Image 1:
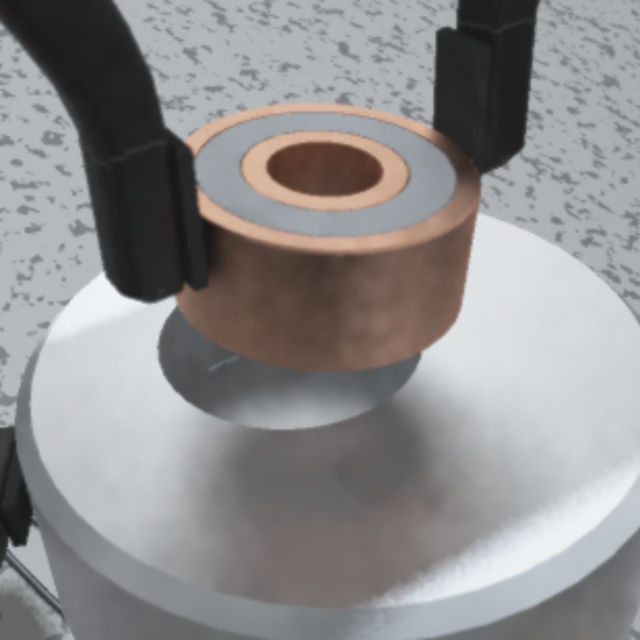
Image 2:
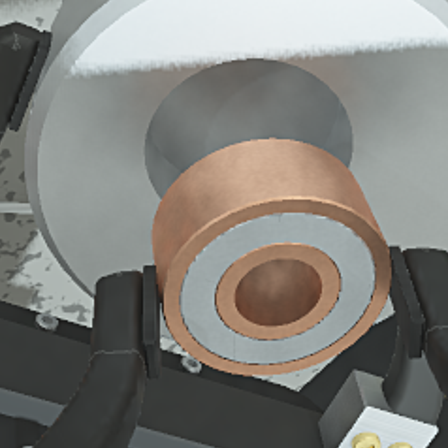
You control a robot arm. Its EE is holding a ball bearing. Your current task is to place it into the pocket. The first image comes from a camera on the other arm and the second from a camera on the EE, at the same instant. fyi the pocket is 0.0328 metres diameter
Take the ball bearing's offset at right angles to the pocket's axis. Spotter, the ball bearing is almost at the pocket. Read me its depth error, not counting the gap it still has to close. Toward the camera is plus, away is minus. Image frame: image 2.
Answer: -6.3 mm
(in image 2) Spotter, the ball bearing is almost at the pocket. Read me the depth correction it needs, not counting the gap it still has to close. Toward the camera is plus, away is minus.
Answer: +6.3 mm
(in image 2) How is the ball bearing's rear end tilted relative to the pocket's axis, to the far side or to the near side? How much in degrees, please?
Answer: 2° to the far side
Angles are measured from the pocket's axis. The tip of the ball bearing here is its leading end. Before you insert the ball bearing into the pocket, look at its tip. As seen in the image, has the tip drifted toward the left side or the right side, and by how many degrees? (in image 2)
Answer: The left side, 5 degrees
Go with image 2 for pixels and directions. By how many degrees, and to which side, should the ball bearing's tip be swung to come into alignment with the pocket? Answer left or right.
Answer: 5 degrees, right
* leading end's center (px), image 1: [316, 280]
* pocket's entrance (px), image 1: [289, 336]
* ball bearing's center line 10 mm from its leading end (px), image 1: [322, 203]
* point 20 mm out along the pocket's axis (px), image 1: [280, 197]
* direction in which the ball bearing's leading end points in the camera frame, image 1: [-0.02, 0.82, 0.58]
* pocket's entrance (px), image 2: [248, 152]
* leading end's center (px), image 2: [259, 230]
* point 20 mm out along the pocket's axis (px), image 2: [260, 228]
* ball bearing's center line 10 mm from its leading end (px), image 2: [272, 273]
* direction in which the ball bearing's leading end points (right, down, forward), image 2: [-0.12, -0.57, 0.82]
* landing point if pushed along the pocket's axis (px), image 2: [252, 185]
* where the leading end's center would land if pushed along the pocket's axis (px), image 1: [320, 362]
